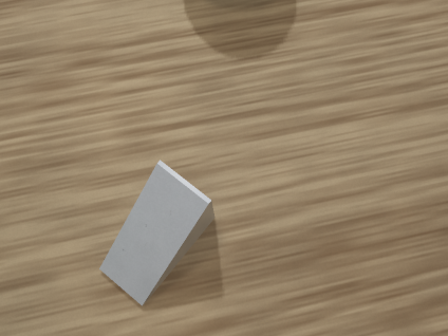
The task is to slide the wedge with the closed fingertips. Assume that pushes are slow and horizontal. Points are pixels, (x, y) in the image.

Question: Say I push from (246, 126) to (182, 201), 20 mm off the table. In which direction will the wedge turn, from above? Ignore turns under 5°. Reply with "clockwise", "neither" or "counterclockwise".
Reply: neither
